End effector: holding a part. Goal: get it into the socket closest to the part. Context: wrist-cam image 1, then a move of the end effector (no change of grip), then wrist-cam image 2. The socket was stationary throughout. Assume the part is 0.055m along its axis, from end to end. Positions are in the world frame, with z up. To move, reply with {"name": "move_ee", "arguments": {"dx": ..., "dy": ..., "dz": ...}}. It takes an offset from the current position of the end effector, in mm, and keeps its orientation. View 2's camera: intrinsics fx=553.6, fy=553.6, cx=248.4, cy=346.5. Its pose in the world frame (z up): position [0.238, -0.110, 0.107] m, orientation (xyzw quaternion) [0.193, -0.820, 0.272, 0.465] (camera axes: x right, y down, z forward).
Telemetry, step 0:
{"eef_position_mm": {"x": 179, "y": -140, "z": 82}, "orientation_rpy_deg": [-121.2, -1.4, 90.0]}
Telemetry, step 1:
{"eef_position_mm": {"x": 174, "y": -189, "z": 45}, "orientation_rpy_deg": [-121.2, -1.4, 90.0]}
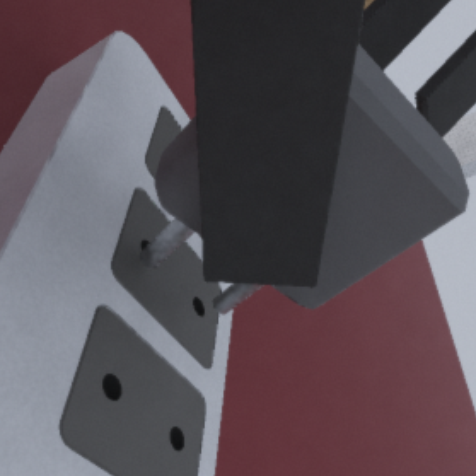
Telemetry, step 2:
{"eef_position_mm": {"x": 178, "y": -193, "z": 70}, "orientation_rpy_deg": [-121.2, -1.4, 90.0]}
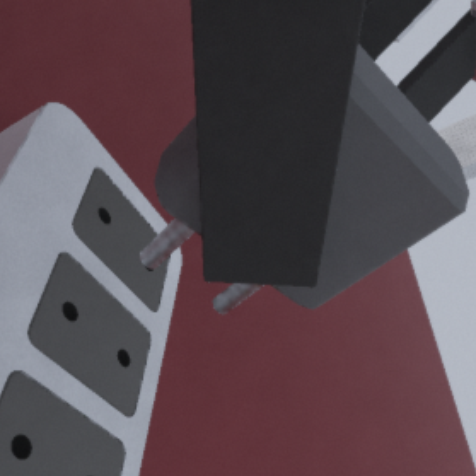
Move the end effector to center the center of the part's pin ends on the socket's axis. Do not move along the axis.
{"name": "move_ee", "arguments": {"dx": -5, "dy": 0, "dz": 0}}

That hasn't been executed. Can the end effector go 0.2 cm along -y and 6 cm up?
{"name": "move_ee", "arguments": {"dx": 0, "dy": -2, "dz": 60}}

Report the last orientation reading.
[-121.2, -1.4, 90.0]
